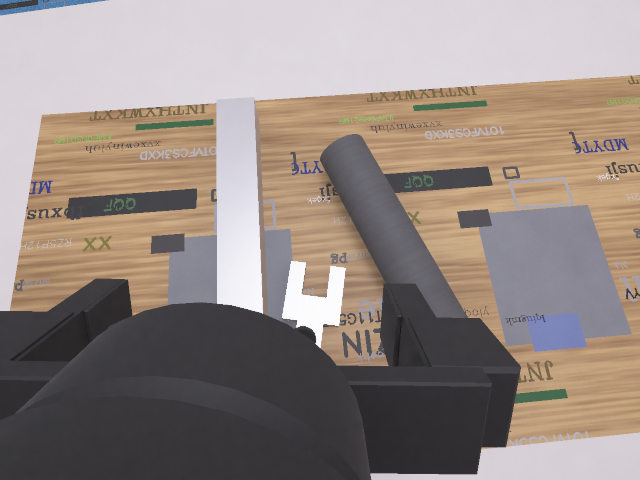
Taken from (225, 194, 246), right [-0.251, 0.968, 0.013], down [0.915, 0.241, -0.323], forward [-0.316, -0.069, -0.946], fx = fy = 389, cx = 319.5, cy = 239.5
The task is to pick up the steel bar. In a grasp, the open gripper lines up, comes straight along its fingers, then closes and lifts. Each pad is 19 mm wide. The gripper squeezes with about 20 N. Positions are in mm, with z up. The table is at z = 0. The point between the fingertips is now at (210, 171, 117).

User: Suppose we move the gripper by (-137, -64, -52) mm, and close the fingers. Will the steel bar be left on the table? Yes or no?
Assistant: Yes

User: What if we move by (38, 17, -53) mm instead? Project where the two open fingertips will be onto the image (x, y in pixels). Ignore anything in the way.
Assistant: (187, 423) and (381, 425)

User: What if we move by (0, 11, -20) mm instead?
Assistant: (181, 322) and (400, 325)
